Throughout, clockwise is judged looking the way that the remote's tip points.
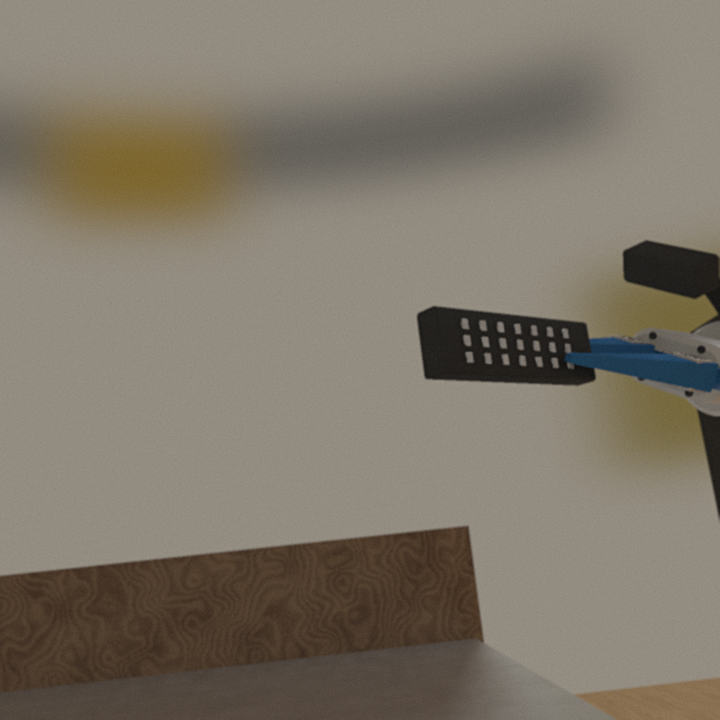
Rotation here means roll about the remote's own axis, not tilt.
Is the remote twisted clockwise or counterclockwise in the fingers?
clockwise
